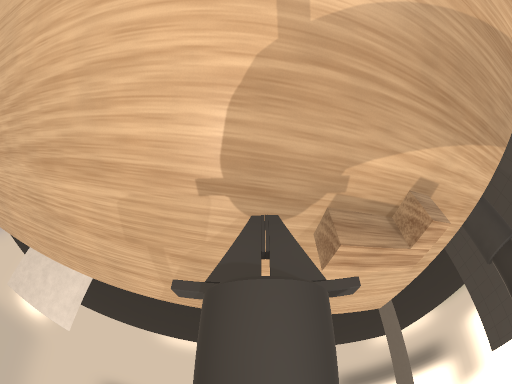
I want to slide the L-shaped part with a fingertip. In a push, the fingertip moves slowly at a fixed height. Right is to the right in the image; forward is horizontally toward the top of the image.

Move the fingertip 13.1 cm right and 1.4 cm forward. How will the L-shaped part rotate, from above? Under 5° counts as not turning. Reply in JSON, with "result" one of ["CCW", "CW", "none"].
{"result": "CW"}
